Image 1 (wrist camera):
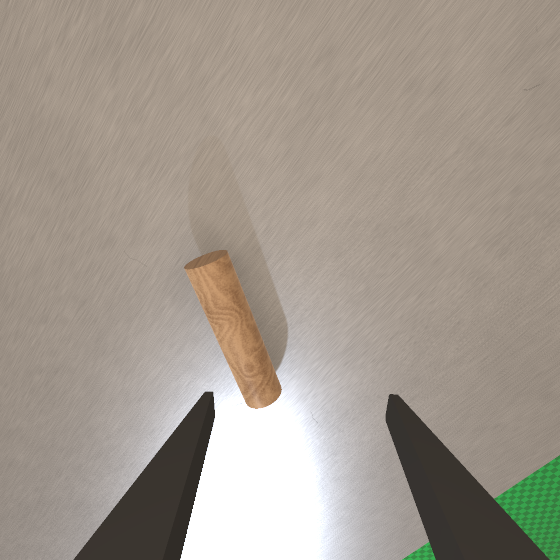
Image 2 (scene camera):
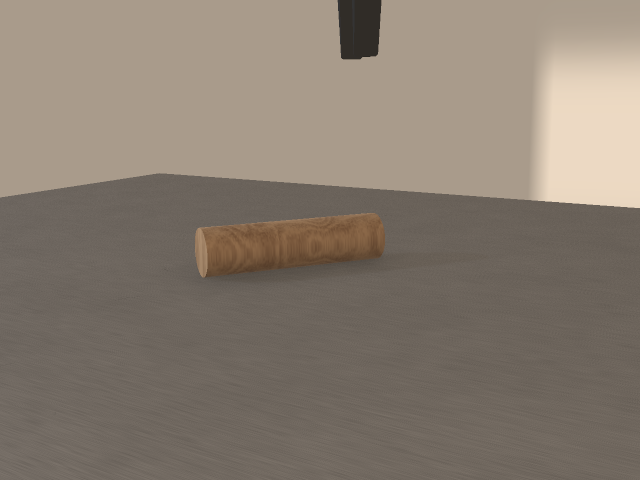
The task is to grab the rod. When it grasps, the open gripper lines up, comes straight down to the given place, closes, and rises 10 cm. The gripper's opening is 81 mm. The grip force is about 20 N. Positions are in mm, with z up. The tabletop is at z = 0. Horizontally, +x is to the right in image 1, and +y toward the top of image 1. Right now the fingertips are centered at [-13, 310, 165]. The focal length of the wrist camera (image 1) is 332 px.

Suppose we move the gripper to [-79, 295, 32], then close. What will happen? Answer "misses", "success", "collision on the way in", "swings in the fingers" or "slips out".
slips out

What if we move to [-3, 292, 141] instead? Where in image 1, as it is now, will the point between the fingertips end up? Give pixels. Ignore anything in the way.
[315, 398]

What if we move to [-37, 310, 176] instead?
[247, 421]

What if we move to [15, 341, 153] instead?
[361, 332]

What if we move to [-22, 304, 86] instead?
[282, 329]
